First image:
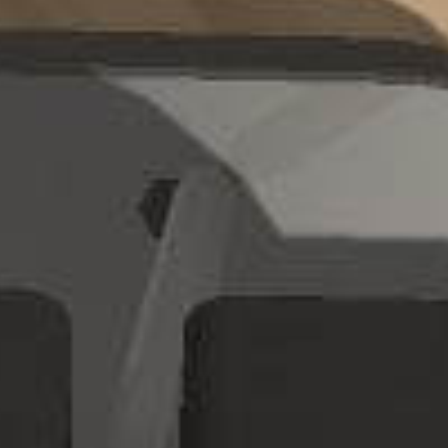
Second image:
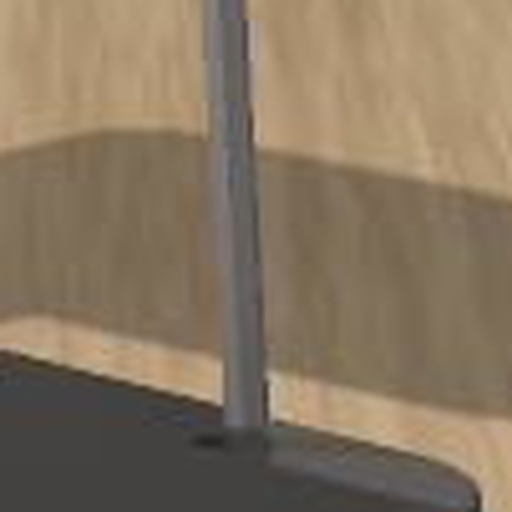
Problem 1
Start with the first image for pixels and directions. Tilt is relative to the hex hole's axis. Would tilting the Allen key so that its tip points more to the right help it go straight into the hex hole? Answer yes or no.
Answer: no
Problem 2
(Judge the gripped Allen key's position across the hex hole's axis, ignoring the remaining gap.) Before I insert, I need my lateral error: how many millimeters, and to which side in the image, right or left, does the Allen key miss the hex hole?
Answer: 1.8 mm, right
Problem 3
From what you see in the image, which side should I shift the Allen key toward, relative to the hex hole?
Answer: The left
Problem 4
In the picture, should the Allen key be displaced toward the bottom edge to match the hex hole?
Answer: Yes
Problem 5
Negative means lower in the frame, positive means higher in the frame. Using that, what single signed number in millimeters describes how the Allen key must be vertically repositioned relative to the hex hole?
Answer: -1.3 mm
